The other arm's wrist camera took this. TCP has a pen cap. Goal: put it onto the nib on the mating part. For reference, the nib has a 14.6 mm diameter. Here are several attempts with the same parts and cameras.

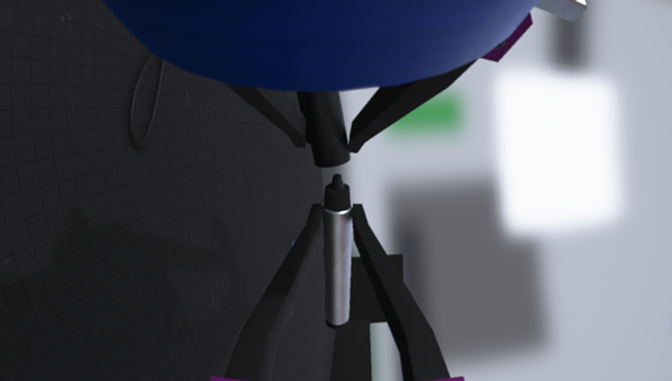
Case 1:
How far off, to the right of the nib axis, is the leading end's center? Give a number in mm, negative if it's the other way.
-2.3
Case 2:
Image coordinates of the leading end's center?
(332, 161)
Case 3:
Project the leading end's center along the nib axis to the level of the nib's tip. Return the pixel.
(332, 175)

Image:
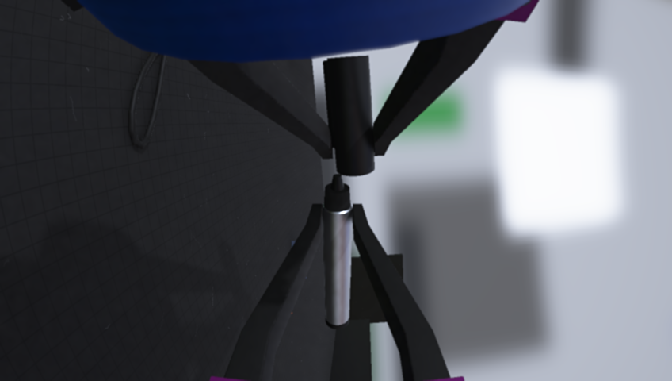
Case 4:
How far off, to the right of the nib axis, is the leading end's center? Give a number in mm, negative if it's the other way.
+9.1
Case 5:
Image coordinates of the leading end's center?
(355, 169)
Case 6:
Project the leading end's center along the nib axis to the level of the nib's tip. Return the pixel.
(355, 183)

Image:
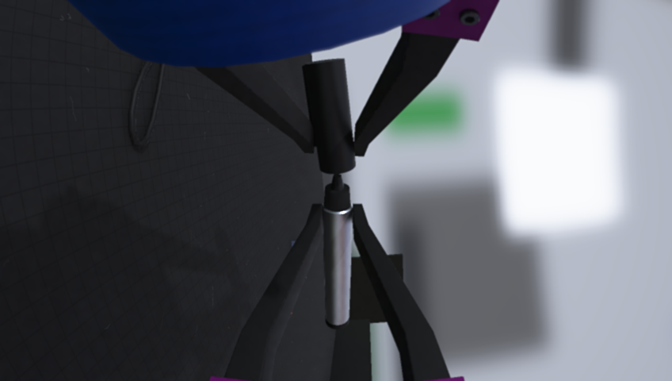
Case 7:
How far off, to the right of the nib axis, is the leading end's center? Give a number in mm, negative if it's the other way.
+0.3
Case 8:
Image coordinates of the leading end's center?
(337, 166)
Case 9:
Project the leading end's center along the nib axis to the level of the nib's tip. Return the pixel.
(337, 175)

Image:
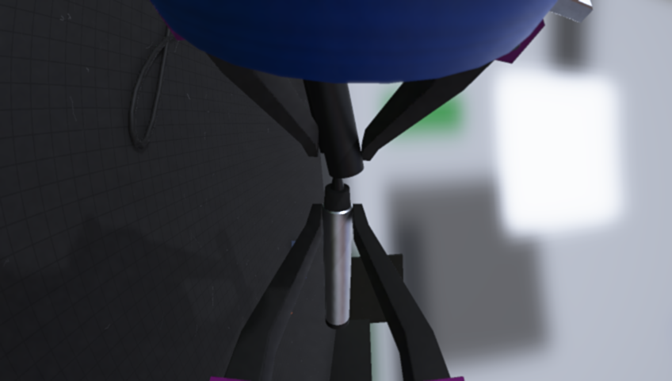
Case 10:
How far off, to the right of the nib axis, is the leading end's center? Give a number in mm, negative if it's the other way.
+4.8
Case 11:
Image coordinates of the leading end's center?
(346, 170)
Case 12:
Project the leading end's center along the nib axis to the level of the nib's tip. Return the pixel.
(346, 174)

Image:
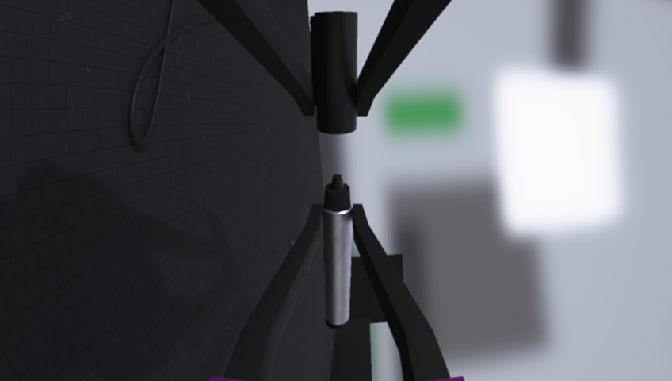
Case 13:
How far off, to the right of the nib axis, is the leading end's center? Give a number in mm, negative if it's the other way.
-0.3
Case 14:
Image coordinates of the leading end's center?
(336, 128)
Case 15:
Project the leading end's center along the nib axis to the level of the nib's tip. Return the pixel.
(336, 180)
